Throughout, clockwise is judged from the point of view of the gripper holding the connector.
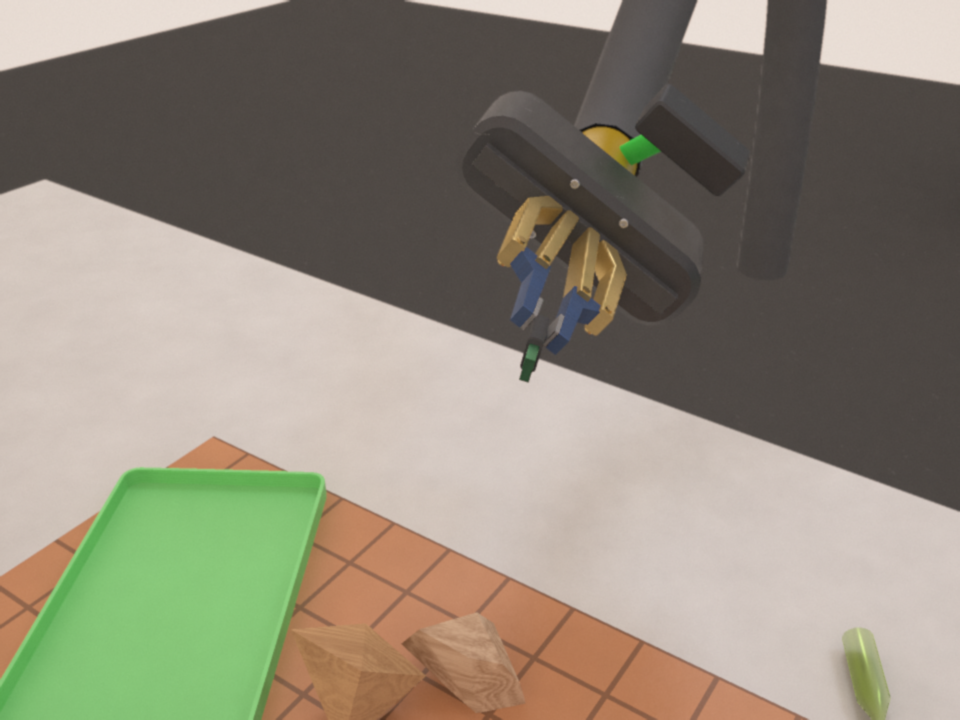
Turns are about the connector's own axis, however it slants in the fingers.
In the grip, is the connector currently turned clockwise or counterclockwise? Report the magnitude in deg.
23° clockwise
